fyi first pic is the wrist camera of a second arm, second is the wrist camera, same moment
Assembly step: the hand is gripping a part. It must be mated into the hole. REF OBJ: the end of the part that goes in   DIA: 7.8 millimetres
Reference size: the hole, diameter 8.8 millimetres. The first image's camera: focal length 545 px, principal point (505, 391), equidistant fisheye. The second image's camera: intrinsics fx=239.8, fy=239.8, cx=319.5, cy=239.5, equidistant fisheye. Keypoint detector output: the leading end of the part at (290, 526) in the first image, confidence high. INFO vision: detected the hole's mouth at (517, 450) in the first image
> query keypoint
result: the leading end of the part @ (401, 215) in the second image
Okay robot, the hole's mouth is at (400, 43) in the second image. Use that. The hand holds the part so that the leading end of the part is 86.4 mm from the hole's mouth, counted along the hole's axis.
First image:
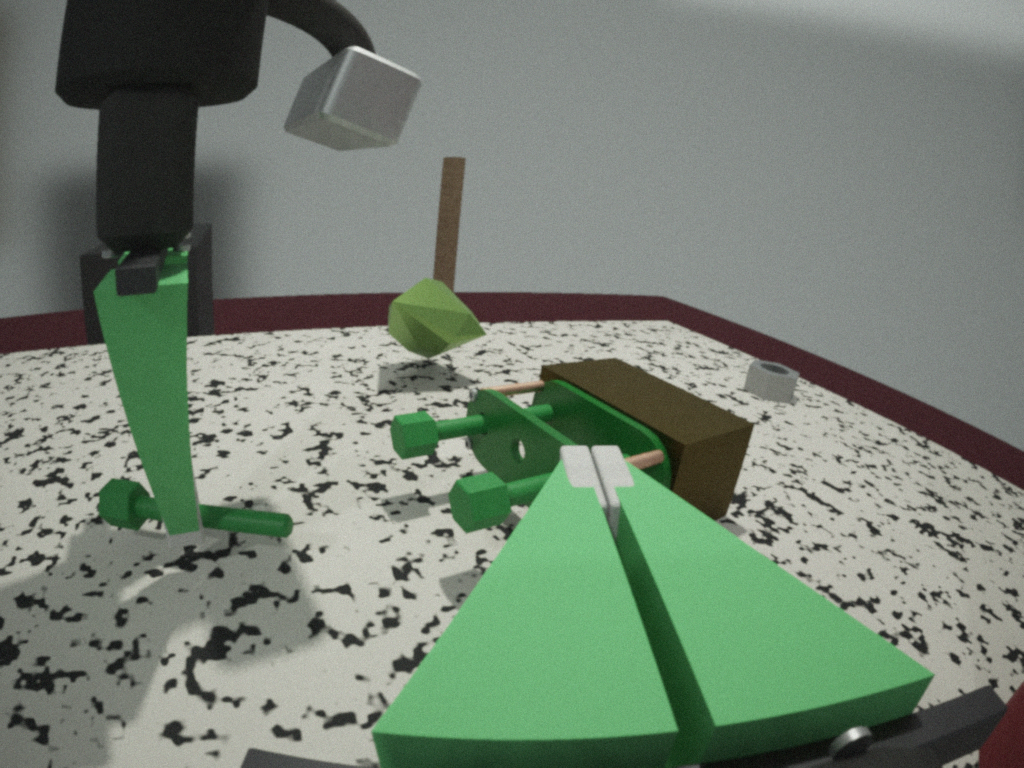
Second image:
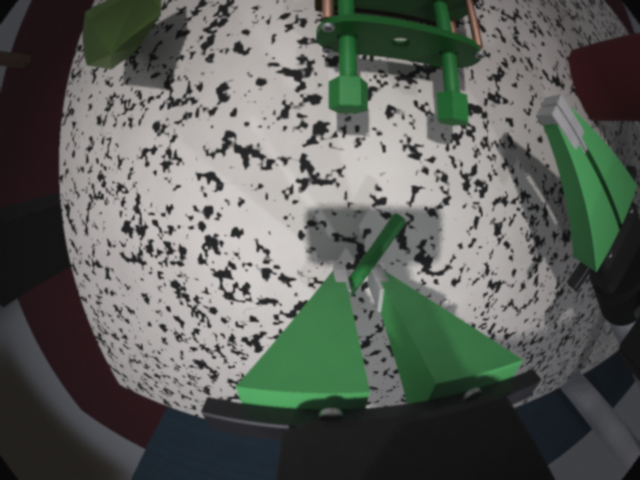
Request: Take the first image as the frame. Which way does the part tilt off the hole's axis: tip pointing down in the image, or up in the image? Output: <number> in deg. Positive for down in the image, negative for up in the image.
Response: 14.5
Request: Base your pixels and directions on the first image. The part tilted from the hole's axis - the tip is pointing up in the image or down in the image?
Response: Down
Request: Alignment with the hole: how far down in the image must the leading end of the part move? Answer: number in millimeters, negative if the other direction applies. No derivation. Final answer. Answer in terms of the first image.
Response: -10
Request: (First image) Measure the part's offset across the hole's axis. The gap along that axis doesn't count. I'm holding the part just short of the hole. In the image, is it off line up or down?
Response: down
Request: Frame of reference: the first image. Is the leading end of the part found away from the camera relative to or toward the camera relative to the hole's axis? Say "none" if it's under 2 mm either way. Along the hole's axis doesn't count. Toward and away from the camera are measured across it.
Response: Away
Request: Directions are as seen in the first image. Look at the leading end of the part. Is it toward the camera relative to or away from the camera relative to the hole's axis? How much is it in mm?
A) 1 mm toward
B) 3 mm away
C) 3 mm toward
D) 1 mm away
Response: B
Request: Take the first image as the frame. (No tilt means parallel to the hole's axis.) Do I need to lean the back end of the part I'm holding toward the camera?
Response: Yes.
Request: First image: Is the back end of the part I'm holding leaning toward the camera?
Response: No.
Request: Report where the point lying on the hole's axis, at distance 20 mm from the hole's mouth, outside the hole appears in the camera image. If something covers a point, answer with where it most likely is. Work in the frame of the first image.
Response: (470, 460)
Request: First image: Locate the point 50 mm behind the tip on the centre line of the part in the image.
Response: (159, 509)
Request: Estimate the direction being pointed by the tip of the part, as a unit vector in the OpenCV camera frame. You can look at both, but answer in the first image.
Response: [1.00, 0.05, 0.05]
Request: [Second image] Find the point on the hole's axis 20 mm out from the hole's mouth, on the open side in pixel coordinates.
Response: (403, 78)
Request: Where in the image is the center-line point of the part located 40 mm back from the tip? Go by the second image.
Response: (357, 277)
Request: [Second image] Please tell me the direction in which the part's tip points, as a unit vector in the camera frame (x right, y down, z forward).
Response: [0.51, -0.81, -0.30]
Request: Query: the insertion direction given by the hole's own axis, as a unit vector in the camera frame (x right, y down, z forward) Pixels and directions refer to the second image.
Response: [0.00, -0.96, -0.29]
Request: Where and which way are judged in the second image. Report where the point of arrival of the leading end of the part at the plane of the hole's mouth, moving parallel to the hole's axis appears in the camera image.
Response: (401, 52)
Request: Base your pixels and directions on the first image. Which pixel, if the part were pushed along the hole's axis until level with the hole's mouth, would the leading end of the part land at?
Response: (519, 477)
